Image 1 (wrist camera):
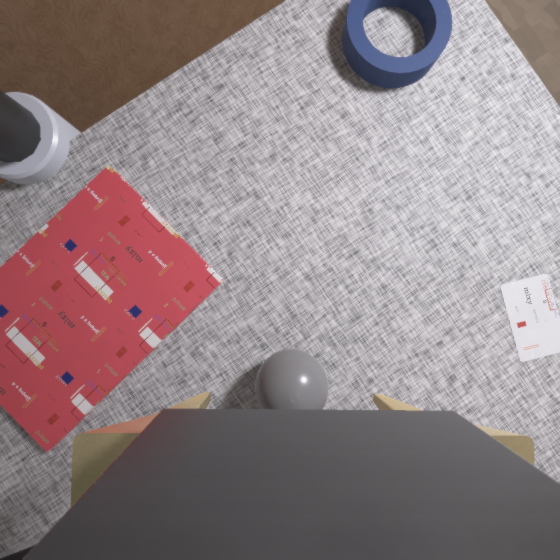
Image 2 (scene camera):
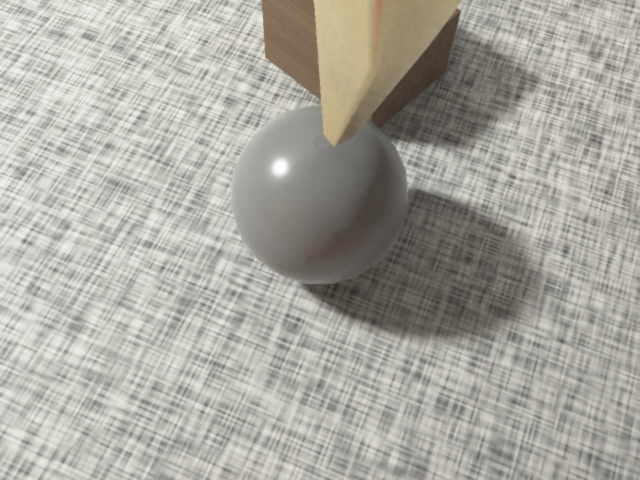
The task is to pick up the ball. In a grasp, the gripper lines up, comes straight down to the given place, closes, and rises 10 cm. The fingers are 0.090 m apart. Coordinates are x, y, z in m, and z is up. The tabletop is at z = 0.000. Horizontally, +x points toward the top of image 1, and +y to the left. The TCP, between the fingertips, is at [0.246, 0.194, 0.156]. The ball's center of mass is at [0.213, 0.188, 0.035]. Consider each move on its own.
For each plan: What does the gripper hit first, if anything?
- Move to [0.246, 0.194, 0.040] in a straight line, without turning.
Nothing
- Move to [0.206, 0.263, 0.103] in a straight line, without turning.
Nothing
